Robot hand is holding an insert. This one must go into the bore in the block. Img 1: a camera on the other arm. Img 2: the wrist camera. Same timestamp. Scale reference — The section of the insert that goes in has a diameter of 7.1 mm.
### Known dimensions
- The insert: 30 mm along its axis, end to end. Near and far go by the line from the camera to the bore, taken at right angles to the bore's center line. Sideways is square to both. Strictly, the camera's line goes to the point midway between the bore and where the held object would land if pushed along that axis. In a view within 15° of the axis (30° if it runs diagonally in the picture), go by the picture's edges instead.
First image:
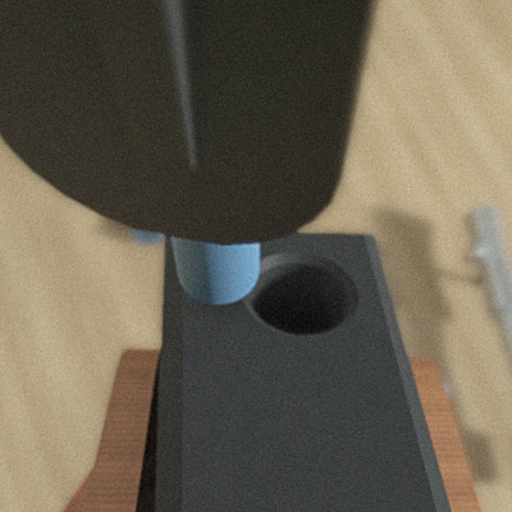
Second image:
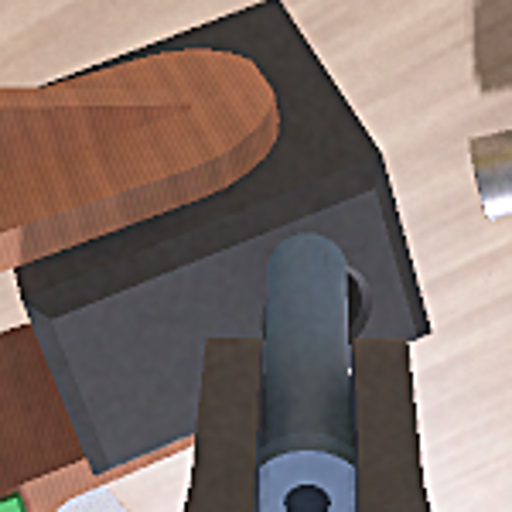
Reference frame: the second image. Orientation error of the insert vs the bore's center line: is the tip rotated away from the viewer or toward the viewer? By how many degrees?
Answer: Away, 7°
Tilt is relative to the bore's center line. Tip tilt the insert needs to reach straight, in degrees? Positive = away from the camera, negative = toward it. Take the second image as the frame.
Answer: -7°
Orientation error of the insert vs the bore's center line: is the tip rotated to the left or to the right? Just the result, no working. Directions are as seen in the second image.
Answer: Right
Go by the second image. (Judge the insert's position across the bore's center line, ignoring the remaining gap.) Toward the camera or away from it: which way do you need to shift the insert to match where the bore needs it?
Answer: Away
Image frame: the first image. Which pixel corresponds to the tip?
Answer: (218, 268)
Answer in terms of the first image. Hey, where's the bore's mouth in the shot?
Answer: (300, 291)
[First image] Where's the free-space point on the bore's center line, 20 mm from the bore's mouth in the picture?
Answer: (330, 105)
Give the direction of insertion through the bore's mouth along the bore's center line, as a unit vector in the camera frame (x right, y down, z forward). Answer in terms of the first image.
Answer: [-0.16, 0.72, 0.67]
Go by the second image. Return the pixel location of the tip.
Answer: (307, 266)
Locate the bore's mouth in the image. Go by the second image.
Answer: (317, 312)
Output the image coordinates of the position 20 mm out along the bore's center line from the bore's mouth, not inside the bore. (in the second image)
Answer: (387, 452)
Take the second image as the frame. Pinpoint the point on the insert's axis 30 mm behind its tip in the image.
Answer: (307, 501)
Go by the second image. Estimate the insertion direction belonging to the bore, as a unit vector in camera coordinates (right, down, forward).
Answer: [-0.29, -0.34, 0.89]
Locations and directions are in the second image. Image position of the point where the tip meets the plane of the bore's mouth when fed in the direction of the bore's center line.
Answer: (298, 249)
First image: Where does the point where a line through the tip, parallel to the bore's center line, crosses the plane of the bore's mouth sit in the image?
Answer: (217, 291)
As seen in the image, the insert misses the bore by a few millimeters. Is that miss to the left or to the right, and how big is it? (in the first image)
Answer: To the left, 7.6 mm
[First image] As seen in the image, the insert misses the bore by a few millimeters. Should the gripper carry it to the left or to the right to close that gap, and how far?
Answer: To the right, 7.6 mm
